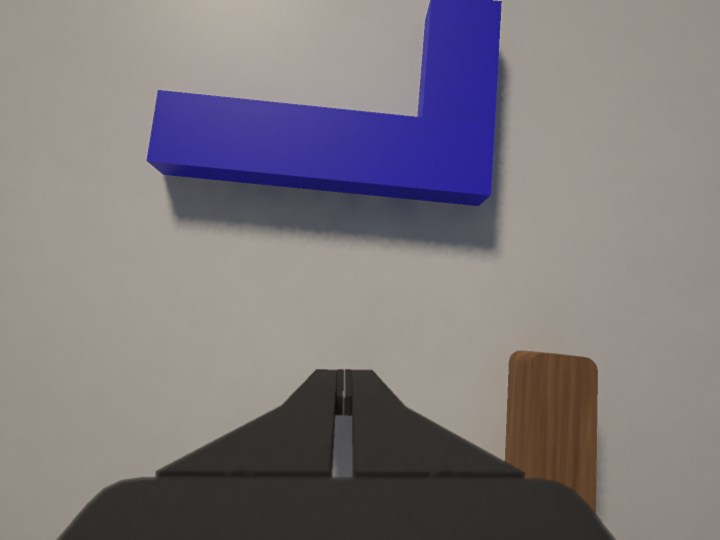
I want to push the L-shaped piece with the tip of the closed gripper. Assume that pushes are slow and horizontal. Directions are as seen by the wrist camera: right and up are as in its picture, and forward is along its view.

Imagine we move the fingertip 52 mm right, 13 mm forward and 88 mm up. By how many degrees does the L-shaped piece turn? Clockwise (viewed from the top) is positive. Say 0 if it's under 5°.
-22

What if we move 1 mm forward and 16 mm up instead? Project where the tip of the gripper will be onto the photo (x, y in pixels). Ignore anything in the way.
[344, 330]
